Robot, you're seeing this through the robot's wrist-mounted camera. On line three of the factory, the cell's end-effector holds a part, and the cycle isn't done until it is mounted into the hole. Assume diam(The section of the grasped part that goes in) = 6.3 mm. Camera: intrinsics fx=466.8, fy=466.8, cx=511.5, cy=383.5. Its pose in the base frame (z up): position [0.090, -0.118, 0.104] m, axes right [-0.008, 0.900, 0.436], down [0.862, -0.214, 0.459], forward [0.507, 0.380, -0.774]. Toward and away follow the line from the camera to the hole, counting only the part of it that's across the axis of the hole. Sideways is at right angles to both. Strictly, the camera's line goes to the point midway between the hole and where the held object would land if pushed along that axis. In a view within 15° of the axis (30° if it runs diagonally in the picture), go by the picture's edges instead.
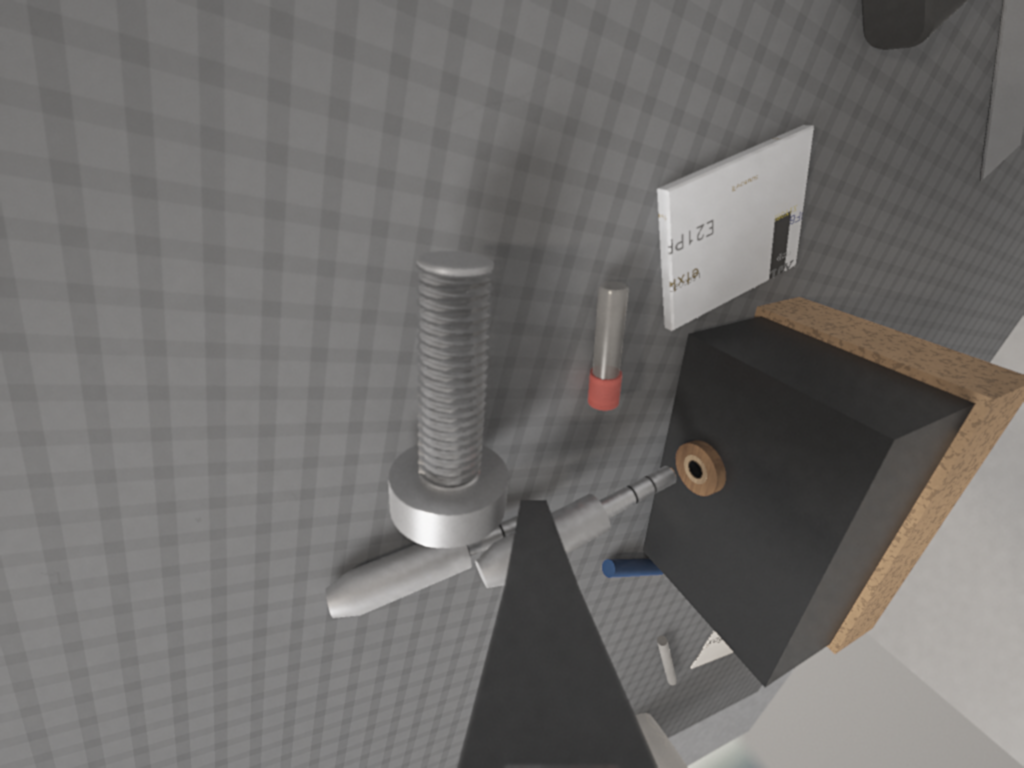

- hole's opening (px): [695, 469]
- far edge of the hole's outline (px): [689, 471]
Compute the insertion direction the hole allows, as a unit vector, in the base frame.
[-0.01, 1.00, 0.00]
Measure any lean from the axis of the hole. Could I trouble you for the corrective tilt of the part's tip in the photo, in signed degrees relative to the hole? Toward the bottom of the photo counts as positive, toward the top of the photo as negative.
+6°
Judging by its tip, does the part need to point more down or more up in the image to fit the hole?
down
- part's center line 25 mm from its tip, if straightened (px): [611, 496]
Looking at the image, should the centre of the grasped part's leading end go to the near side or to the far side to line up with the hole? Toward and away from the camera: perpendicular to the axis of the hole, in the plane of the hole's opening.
near side
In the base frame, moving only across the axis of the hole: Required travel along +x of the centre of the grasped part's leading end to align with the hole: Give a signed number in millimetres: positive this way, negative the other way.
0.2
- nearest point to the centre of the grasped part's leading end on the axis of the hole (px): [675, 477]
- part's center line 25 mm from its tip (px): [611, 505]
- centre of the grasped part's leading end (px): [671, 473]
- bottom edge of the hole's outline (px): [699, 478]
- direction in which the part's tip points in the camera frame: [0.89, -0.36, 0.30]
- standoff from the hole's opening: 8.8 mm
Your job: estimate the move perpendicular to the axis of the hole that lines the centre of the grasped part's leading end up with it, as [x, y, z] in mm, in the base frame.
[0.2, 0.0, 1.9]
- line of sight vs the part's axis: 60 degrees
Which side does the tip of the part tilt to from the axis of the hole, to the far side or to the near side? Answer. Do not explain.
near side
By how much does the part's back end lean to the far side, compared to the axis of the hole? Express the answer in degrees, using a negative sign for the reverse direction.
7
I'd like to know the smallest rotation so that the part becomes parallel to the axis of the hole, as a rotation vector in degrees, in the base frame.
[0, 0, -9]
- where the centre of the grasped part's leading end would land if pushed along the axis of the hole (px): [691, 465]
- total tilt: 9 degrees
